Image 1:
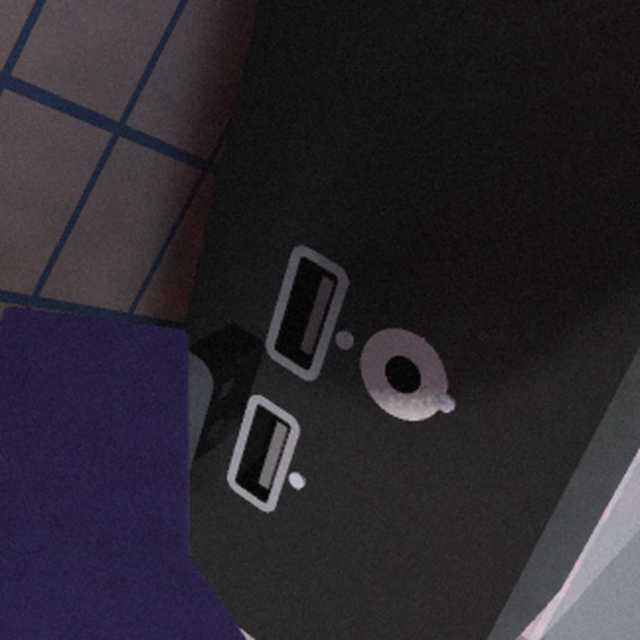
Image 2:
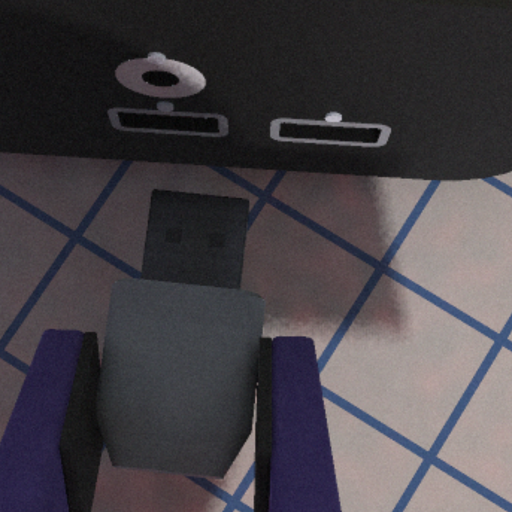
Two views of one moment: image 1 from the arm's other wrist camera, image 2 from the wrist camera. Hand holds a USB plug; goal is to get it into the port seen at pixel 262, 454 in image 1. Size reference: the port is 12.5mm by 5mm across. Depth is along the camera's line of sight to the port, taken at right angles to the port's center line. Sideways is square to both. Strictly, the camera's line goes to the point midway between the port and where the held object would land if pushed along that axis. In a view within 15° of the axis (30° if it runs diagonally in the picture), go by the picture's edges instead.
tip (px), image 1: (235, 378)
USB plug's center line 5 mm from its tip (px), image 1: (207, 395)
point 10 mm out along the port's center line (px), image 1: (208, 491)
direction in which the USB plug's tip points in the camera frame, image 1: [0.62, -0.37, 0.69]
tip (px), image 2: (201, 199)
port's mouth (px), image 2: (329, 132)
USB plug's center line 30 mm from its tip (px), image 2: (172, 439)
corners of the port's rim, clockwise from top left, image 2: (280, 121), (382, 128), (376, 143), (278, 137)
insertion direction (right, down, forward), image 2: [0.07, -0.99, 0.16]
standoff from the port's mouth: 9.4 mm
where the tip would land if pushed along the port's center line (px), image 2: (207, 127)
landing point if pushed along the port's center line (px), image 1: (288, 346)
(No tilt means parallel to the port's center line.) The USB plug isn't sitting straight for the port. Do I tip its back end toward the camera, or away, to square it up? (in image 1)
Away
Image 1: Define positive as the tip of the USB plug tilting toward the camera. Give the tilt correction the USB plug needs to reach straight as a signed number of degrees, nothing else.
3
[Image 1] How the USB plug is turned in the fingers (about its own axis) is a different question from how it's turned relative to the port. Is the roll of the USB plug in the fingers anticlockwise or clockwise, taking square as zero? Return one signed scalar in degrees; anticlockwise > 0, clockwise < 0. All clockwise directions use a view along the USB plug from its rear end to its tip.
0
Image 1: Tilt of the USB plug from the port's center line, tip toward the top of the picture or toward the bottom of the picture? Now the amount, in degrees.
0°
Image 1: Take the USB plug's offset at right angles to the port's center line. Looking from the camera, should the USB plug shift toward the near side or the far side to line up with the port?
Far side
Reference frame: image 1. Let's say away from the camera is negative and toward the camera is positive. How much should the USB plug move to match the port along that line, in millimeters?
-12.7 mm
